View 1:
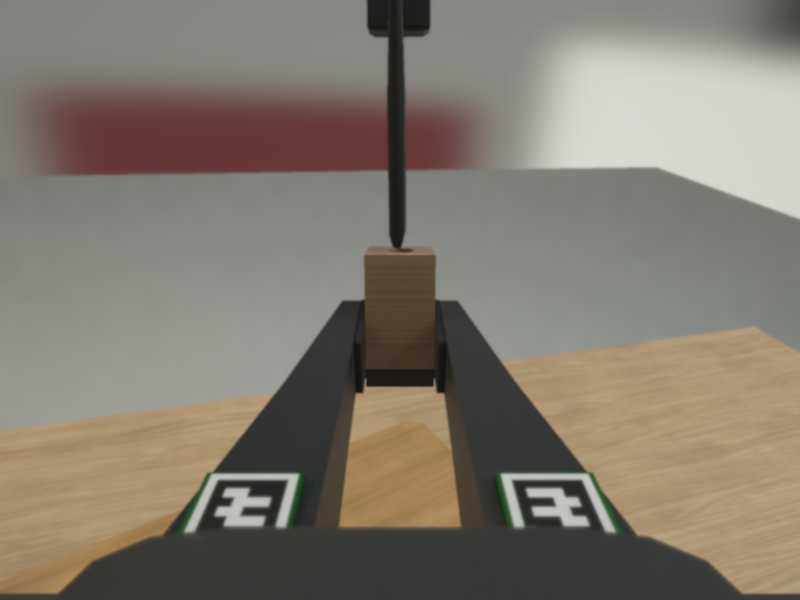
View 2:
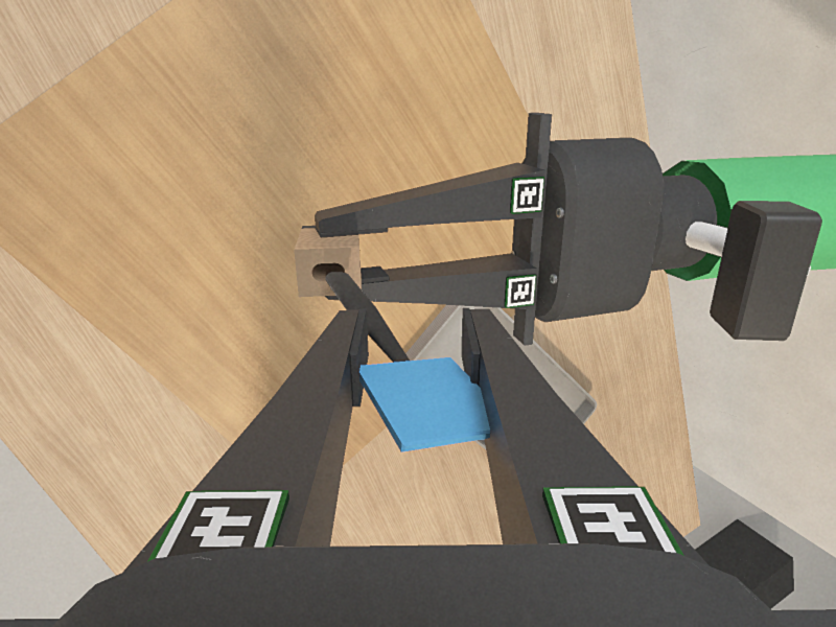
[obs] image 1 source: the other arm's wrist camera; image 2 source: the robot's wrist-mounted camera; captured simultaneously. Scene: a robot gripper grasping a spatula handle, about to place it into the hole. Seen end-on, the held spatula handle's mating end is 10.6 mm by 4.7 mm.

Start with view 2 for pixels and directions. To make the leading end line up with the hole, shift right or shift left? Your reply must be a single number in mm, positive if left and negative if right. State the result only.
3
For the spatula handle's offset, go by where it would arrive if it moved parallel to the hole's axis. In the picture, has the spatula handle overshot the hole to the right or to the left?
It has overshot to the right.
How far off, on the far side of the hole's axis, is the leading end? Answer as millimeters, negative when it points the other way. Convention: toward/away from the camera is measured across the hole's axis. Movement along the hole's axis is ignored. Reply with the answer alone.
0
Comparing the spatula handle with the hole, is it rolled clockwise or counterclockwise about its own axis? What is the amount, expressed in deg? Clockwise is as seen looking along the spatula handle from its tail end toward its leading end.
5.8° clockwise
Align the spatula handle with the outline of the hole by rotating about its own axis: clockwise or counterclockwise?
Counterclockwise
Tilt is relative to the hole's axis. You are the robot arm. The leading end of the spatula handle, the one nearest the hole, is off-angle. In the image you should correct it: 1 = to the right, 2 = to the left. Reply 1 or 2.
1
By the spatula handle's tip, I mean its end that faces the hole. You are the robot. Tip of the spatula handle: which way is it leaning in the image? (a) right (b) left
b
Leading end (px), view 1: x=397, y=244
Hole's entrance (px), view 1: x=400, y=250
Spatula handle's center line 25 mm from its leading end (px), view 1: x=397, y=166
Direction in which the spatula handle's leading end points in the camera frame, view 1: [0.01, 0.89, 0.45]
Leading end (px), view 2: x=335, y=275
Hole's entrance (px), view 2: x=328, y=272
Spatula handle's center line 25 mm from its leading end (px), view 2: x=350, y=294
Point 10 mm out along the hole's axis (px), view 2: x=327, y=280
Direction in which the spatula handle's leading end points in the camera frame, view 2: [-0.37, -0.37, 0.86]
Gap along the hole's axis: 2 mm
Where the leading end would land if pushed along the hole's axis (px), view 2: x=335, y=273
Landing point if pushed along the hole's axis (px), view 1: x=397, y=251
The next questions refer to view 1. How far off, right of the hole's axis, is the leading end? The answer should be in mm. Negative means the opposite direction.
-1
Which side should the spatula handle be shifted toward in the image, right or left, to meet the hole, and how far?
Right, 1 mm
